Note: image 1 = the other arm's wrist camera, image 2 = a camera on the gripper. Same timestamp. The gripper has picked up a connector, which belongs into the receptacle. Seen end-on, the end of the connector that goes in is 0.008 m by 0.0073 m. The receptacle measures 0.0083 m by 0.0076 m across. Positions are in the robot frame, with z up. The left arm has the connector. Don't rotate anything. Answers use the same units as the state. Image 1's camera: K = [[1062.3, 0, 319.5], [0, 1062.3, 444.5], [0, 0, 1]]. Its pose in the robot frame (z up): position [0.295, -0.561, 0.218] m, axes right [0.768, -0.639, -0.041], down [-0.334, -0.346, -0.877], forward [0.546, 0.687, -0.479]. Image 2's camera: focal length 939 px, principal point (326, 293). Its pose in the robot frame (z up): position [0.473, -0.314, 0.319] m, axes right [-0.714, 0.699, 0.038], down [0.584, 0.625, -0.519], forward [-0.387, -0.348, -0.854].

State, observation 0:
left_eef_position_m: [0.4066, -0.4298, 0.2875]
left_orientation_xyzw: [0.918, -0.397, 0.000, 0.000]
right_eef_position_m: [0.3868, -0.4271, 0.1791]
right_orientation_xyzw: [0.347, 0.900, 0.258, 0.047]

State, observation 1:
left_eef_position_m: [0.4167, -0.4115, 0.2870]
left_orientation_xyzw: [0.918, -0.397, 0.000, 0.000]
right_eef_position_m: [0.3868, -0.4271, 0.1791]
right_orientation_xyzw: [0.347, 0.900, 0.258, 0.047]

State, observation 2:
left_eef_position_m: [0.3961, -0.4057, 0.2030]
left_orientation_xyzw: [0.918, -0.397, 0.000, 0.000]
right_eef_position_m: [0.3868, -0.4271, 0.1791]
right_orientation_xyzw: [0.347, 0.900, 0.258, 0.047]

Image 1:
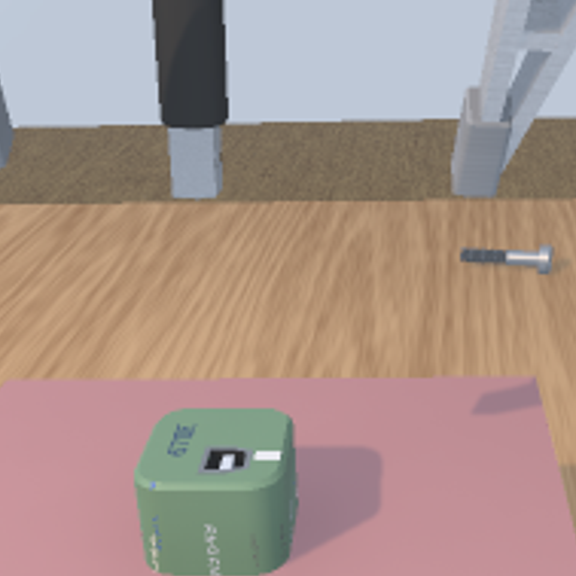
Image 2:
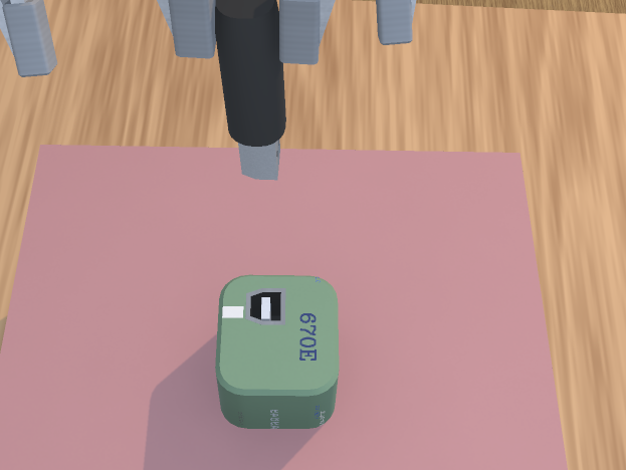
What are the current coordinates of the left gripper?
[0.3961, -0.4057, 0.2030]
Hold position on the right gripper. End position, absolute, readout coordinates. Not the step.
[0.3868, -0.4271, 0.1791]
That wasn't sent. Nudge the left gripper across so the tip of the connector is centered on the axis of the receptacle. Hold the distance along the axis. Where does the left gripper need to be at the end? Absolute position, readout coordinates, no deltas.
[0.3972, -0.4045, 0.2030]
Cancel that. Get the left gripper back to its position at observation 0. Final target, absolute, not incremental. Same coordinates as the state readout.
[0.4066, -0.4298, 0.2875]
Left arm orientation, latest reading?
[0.918, -0.397, 0.000, 0.000]
